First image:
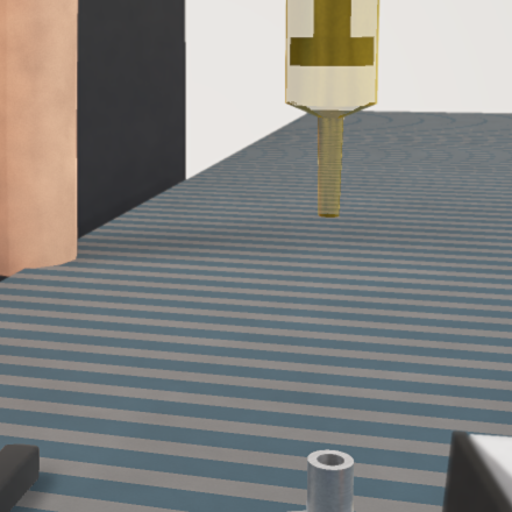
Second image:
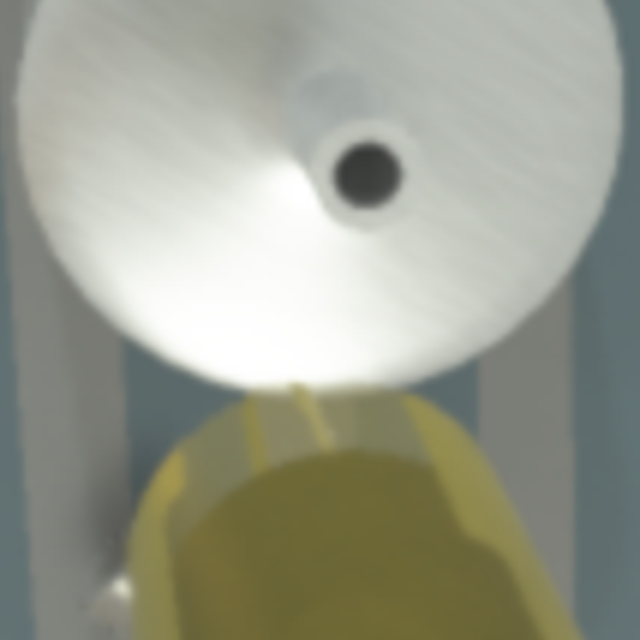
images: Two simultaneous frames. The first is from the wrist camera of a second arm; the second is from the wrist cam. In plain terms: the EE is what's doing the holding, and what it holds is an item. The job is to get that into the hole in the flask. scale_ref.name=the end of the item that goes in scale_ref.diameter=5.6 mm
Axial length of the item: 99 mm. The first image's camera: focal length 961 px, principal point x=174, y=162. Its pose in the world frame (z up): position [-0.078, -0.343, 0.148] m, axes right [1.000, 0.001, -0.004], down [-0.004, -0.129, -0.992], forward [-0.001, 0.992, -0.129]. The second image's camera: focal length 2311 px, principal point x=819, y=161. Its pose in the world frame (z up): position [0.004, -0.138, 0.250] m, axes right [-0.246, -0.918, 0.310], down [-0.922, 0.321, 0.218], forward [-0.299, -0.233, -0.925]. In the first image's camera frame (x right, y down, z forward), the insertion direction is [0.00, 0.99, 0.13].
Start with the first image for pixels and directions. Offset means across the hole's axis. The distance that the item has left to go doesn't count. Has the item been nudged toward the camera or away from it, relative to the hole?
Away from it
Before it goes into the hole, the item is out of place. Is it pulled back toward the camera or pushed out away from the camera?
Pushed out
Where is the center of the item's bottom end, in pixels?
x=328, y=215
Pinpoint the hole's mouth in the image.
x=330, y=459
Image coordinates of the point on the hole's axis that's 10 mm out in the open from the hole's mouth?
x=331, y=414
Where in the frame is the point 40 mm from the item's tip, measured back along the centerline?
x=332, y=31
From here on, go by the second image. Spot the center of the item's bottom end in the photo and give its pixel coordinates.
x=279, y=410
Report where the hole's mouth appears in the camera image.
x=367, y=175
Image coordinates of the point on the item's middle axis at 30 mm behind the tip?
x=335, y=599
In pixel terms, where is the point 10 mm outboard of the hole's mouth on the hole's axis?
x=384, y=203
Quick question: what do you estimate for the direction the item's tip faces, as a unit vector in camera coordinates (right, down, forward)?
[-0.31, -0.22, 0.93]
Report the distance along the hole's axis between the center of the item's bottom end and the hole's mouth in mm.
50.6 mm
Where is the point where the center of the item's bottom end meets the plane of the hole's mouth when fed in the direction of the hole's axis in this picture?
x=221, y=215
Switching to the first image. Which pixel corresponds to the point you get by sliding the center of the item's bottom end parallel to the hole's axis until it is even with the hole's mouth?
x=325, y=436
